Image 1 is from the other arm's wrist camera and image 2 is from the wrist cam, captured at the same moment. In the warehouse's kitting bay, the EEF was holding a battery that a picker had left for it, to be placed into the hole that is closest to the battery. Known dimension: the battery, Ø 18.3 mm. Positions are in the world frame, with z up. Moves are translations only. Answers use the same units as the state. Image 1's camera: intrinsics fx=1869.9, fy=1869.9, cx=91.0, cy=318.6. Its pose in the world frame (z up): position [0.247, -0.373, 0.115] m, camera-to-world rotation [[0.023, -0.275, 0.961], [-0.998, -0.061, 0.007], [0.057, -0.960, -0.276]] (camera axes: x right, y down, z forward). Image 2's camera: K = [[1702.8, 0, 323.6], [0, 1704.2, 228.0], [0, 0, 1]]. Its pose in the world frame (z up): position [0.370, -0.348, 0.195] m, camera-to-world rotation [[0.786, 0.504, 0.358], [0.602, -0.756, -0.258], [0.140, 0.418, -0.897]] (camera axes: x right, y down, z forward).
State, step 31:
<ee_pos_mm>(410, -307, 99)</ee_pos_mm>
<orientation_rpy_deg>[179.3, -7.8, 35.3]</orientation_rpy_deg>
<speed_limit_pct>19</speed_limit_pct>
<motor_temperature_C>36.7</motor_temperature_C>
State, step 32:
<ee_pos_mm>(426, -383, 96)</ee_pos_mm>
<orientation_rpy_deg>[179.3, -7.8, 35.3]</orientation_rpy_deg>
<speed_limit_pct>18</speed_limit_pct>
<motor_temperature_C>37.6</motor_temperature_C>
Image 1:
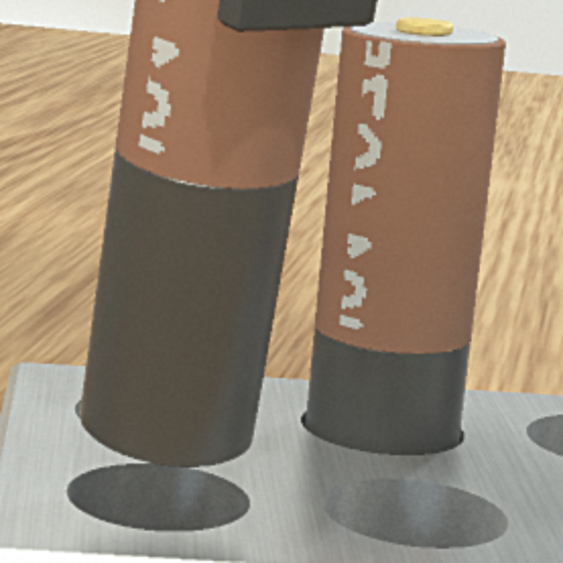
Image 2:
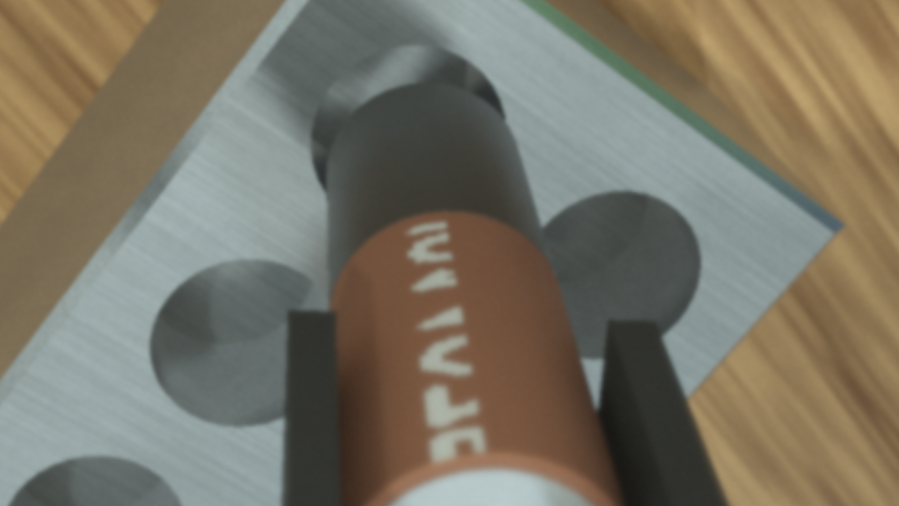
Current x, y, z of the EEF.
(426, -383, 96)
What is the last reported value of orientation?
[179.3, -7.8, 35.3]
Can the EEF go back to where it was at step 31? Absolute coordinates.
(410, -307, 99)
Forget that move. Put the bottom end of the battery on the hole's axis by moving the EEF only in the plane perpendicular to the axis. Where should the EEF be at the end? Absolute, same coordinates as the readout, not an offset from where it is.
(426, -383, 96)
